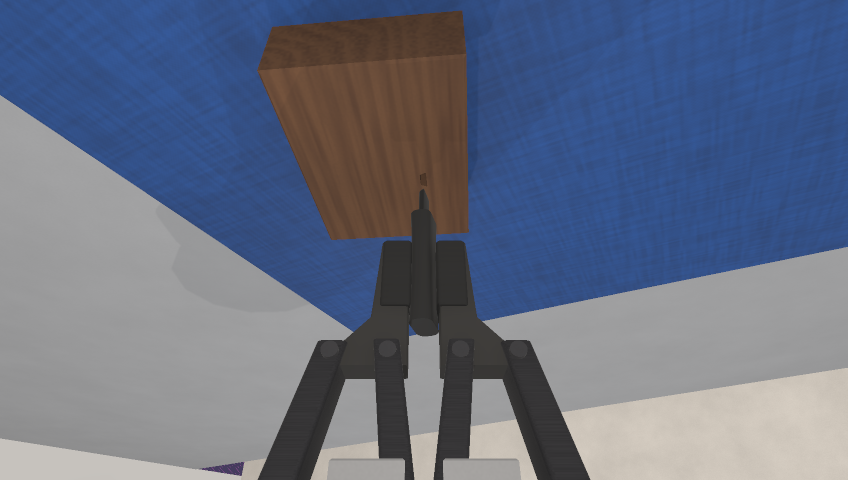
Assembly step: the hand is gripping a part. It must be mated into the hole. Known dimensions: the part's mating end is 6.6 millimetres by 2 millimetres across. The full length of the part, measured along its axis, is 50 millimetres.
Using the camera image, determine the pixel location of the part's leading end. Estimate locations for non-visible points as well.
(423, 194)
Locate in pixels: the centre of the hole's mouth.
(423, 179)
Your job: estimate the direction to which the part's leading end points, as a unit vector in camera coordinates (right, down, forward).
[0.00, -0.82, 0.58]
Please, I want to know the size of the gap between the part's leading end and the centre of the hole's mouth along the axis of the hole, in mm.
4.9 mm
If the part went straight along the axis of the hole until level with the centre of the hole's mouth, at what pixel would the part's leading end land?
(423, 183)
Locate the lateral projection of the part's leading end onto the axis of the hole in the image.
(423, 190)
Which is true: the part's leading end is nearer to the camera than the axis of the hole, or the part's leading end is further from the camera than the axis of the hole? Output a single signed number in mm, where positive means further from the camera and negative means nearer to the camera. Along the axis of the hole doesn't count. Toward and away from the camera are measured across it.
+1.9
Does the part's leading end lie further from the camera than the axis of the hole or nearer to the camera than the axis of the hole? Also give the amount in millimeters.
Further, 1.9 mm
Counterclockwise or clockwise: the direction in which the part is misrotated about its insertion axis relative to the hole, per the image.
counterclockwise
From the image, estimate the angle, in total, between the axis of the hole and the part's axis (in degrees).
0°
